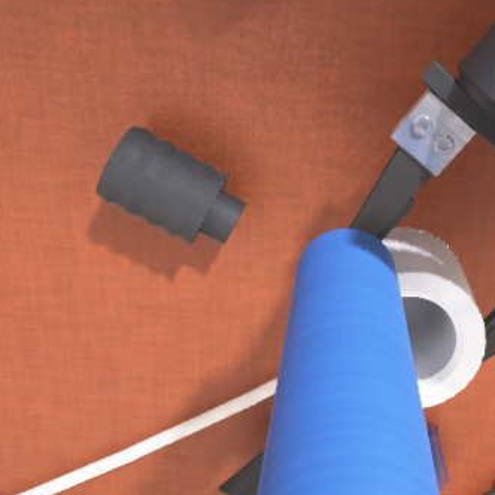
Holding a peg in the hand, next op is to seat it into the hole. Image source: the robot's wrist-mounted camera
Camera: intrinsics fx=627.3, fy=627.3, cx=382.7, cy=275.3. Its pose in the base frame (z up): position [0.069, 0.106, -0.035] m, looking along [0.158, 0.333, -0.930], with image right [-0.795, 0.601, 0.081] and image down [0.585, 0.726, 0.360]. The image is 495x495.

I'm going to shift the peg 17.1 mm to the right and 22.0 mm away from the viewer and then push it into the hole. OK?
No. Swing the peg's back end 2.6 deg to the left and 4.6 deg toward the viewer, pivoting on its leading end. Then make that move, and slide it straight in.
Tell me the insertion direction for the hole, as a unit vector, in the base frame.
[-0.03, 0.07, -1.00]
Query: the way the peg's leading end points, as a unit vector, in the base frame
[-0.04, -0.02, -1.00]
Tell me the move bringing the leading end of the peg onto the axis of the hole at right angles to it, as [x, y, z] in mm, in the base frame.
[-0.6, 27.8, 2.0]
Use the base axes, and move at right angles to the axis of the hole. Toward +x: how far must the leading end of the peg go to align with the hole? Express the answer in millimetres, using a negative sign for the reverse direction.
-0.6
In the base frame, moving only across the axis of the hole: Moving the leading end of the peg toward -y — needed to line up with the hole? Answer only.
No
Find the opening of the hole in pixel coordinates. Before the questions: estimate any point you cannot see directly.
(409, 343)
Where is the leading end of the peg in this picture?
(346, 272)
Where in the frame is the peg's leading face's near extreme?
(345, 232)
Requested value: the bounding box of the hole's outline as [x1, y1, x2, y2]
[362, 299, 457, 385]
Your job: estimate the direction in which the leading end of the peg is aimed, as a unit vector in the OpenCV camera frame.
[-0.06, -0.40, 0.91]
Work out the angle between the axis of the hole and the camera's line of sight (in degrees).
25.4 deg
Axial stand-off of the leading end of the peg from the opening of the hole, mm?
2.3 mm
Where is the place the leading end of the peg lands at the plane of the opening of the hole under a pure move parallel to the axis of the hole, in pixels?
(347, 270)
